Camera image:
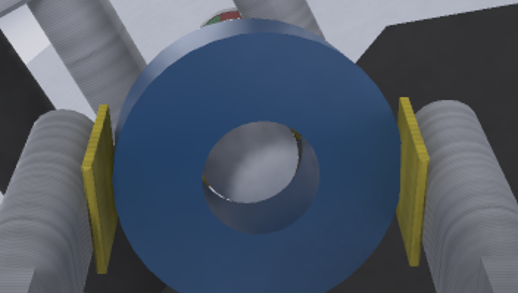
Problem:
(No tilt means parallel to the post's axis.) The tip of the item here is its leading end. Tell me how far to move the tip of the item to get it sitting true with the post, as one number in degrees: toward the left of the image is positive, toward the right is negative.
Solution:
-6°
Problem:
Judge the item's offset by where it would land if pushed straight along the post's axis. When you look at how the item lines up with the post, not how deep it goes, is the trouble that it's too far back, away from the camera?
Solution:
No
